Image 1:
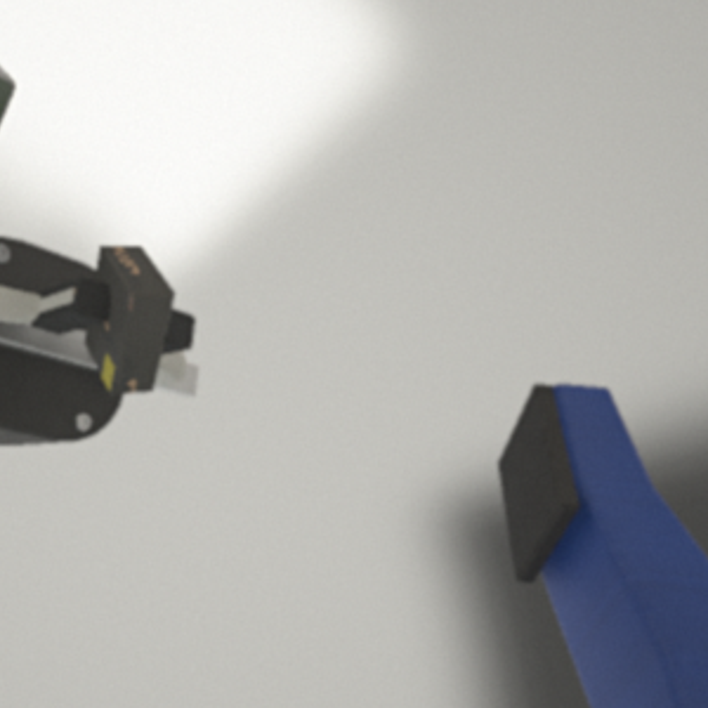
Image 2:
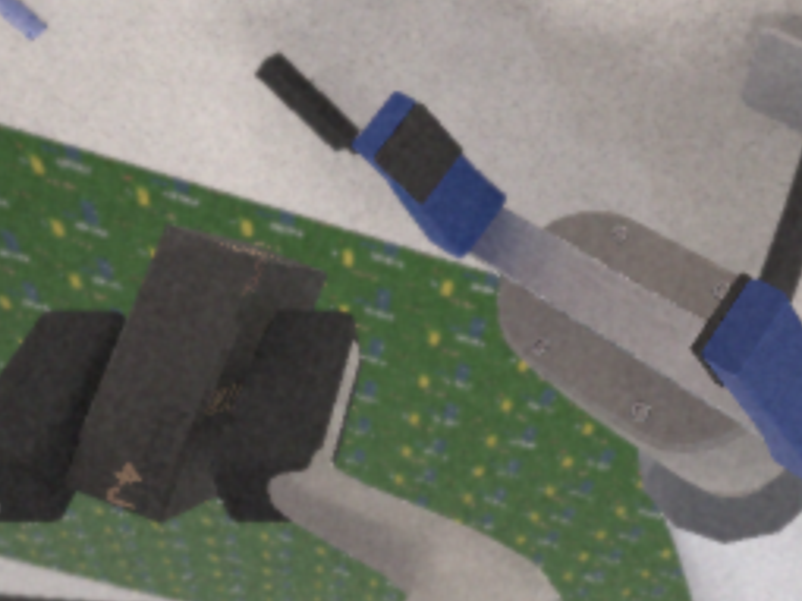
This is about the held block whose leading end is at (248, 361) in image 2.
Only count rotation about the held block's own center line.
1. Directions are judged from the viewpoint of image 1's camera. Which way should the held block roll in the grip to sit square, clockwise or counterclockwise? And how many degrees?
Clockwise, 20.5°
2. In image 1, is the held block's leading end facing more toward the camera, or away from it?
Toward
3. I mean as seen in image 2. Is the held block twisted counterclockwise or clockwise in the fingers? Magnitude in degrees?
Clockwise, 20.5°
